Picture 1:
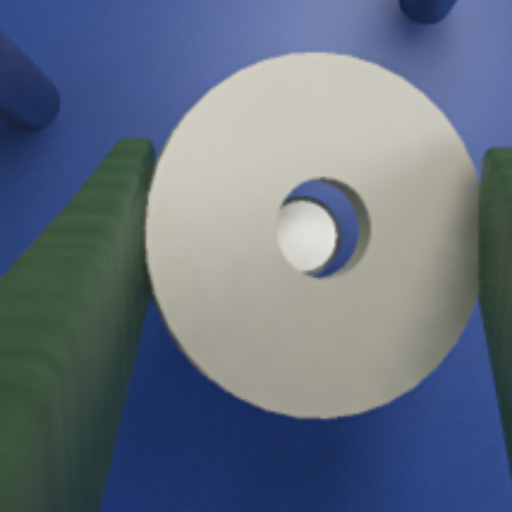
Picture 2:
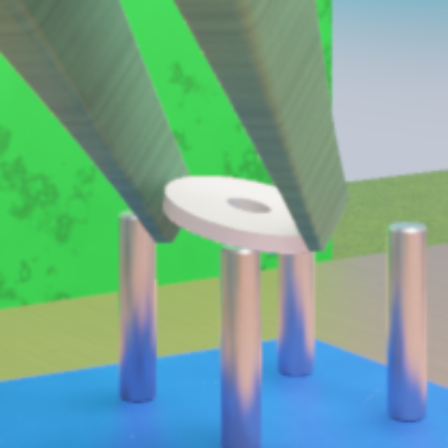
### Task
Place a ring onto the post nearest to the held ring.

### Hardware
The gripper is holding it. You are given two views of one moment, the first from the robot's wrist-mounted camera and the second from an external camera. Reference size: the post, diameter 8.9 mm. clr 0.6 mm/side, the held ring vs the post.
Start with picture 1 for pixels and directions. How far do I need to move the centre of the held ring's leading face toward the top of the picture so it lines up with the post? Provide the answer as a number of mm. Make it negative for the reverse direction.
-0.5
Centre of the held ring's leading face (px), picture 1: (313, 229)
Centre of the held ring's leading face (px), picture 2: (245, 222)
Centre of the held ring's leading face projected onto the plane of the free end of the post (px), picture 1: (310, 231)
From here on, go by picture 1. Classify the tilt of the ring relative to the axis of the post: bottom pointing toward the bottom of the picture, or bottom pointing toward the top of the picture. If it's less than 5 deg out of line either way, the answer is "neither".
neither
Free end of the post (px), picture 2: (240, 246)
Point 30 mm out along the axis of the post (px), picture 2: (239, 110)
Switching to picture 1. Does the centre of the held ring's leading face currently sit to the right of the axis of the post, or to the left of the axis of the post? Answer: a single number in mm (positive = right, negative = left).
1.0
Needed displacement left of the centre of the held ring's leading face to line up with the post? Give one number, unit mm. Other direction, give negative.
1.0
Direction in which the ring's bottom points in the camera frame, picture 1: [-0.29, 0.26, 0.92]
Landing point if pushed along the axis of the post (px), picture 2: (245, 246)
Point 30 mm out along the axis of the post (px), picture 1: (317, 218)
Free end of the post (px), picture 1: (301, 236)
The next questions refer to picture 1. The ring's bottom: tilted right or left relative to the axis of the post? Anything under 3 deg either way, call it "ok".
Left
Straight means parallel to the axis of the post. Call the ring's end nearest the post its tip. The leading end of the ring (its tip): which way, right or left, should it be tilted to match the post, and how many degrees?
Right, 13°
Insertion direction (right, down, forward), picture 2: [0.01, 1.00, 0.05]
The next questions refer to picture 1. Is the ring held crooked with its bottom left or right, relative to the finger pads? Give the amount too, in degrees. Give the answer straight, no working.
Left, 16 deg
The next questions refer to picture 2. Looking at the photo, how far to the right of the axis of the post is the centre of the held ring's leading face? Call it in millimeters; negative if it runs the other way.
1.1
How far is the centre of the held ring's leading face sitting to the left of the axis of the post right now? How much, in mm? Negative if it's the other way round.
-1.1
